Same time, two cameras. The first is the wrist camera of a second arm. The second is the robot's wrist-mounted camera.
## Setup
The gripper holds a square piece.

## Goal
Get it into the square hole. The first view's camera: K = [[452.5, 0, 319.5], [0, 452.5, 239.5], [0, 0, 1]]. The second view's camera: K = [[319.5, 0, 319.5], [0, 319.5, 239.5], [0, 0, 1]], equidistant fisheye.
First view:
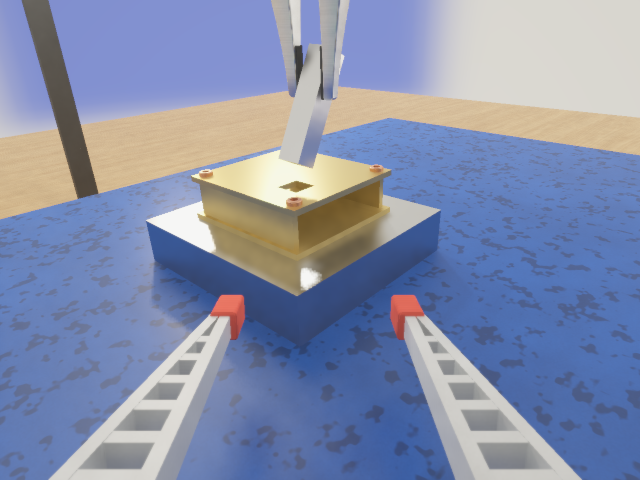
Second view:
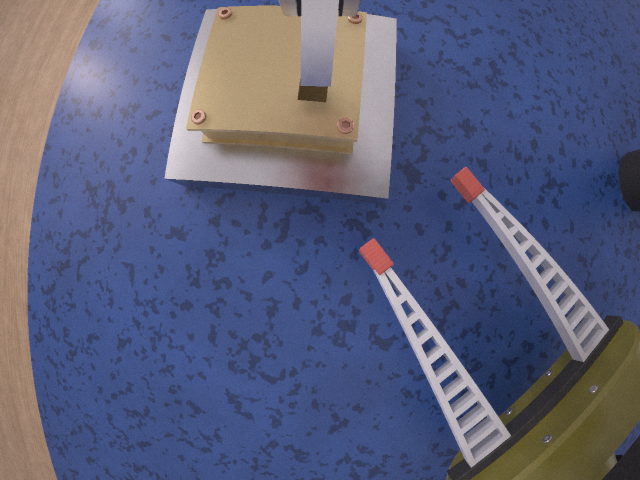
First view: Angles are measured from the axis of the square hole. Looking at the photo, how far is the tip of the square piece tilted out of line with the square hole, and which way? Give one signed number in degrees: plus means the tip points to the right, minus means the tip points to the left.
-18.7°
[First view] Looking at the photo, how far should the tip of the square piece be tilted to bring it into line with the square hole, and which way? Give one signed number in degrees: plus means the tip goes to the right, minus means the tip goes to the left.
18.7°
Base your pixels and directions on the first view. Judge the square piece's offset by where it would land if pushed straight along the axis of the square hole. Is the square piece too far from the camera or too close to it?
Too close to the camera, by 1.4 mm.
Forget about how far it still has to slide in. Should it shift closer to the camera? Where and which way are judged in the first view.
No
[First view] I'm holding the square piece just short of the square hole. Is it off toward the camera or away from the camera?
It's off toward the camera.
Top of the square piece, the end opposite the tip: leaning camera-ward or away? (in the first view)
Away
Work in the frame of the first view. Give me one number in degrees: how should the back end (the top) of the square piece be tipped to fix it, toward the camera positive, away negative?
+18.7°
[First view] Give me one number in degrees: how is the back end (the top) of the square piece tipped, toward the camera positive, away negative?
-18.7°
